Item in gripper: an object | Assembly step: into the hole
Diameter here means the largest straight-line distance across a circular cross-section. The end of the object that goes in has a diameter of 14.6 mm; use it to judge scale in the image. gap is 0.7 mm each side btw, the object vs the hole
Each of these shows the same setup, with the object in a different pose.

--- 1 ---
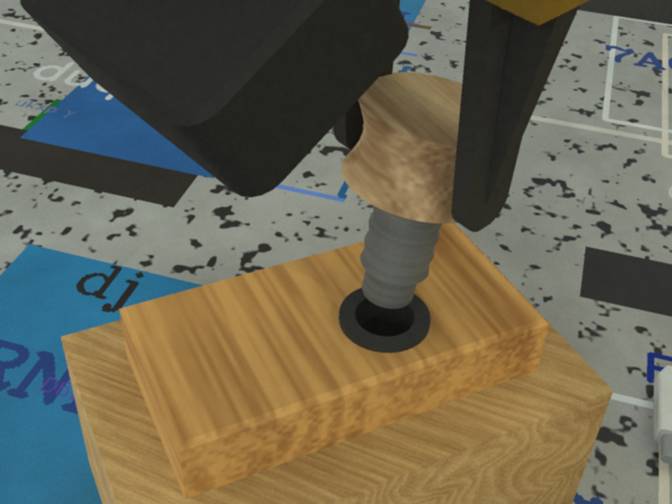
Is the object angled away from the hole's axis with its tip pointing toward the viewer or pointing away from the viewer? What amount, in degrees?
Toward, 6°
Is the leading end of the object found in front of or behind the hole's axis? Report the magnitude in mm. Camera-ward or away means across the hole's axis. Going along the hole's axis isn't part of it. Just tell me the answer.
Behind, 4.7 mm
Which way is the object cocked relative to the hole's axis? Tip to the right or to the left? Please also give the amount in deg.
Left, 7°
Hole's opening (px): [384, 314]
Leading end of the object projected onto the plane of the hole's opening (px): [385, 303]

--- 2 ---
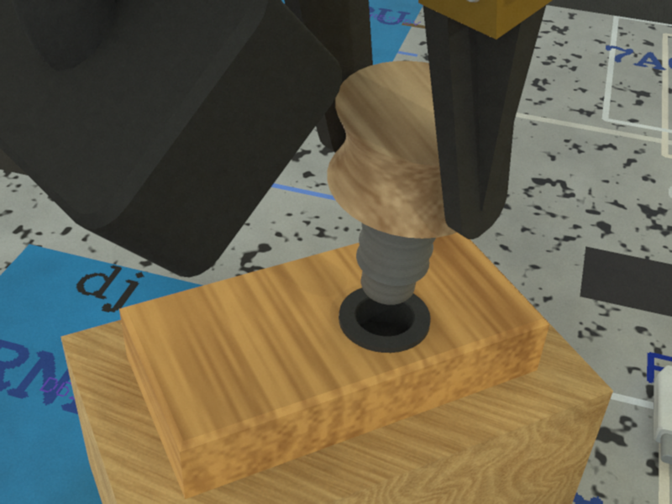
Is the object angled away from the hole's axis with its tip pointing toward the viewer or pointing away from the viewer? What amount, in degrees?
Away, 5°
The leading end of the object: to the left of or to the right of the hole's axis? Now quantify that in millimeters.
Left, 0.1 mm
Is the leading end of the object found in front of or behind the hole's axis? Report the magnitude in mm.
In front, 0.6 mm
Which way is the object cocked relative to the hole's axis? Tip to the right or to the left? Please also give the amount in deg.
Left, 4°
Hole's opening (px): [384, 314]
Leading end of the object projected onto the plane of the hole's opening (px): [384, 316]

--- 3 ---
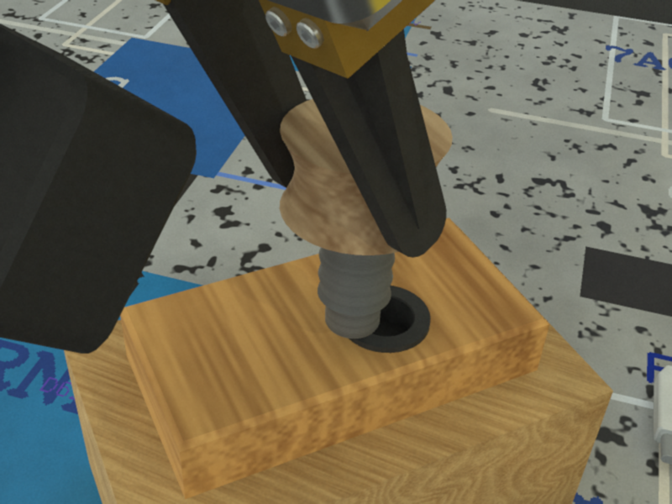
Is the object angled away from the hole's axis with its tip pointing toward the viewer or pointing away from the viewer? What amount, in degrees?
Toward, 3°
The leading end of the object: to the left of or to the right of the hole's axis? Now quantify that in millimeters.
Left, 8.7 mm
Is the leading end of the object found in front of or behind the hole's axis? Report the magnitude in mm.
In front, 8.3 mm
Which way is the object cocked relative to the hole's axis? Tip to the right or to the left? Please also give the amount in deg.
0°
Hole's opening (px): [384, 314]
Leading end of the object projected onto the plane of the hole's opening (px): [351, 333]

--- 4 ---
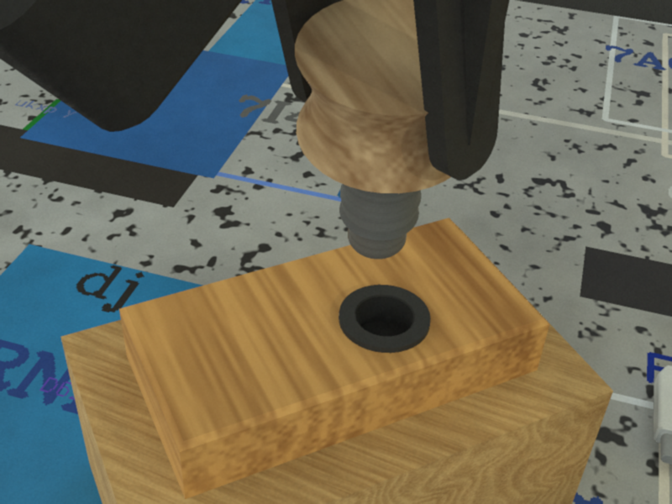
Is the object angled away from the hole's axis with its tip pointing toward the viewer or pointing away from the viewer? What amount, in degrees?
Away, 11°
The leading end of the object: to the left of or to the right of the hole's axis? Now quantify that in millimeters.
Left, 4.1 mm
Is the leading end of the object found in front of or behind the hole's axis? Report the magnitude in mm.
In front, 5.1 mm
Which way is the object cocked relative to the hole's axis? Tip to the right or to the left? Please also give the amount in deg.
0°
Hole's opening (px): [384, 314]
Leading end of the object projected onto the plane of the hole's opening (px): [368, 326]

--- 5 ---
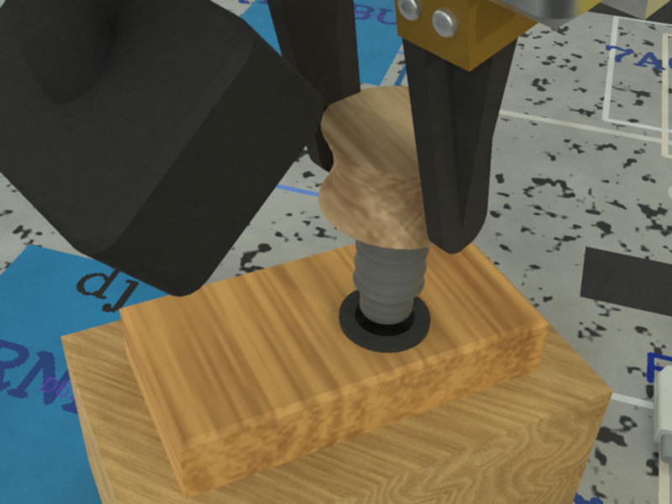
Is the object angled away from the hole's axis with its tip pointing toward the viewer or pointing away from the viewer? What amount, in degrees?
0°
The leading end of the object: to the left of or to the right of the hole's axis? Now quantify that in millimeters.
0.0 mm
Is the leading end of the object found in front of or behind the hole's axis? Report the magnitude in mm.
0.0 mm
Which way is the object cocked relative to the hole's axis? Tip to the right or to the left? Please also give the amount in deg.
0°
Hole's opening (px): [384, 314]
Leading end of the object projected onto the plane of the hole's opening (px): [384, 314]
